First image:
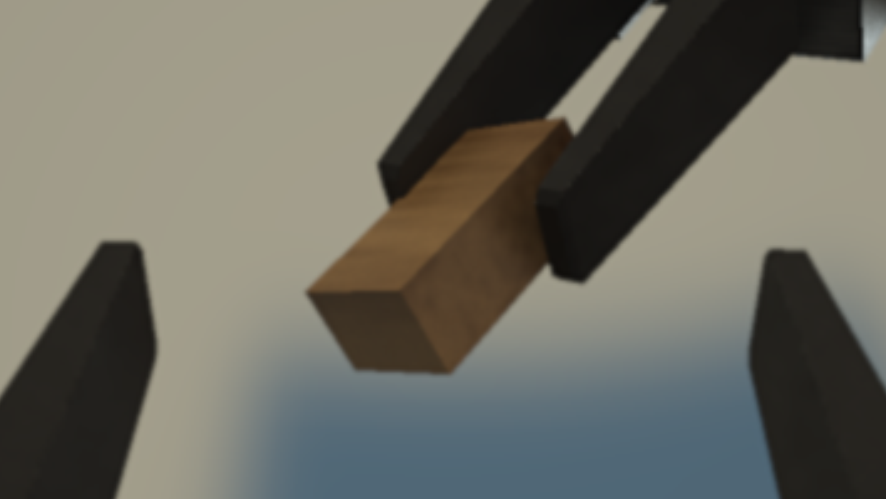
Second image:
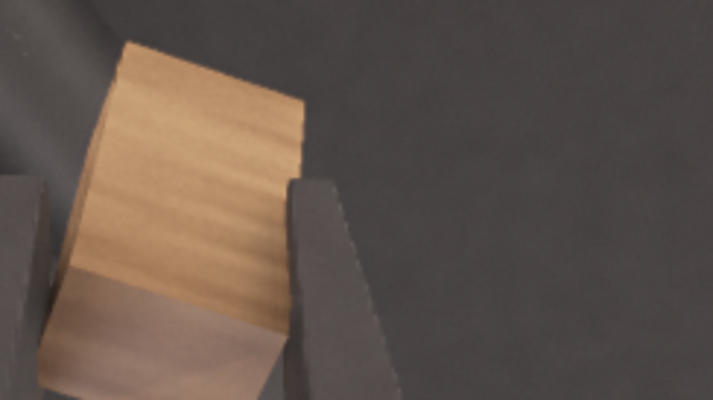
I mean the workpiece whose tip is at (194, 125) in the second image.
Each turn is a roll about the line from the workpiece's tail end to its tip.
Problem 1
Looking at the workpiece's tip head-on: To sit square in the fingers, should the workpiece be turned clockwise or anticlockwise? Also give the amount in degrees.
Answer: 18.0 degrees clockwise
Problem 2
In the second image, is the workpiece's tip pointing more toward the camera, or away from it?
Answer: away
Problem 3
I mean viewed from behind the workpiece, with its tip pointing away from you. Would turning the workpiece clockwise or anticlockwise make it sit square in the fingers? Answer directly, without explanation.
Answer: anticlockwise
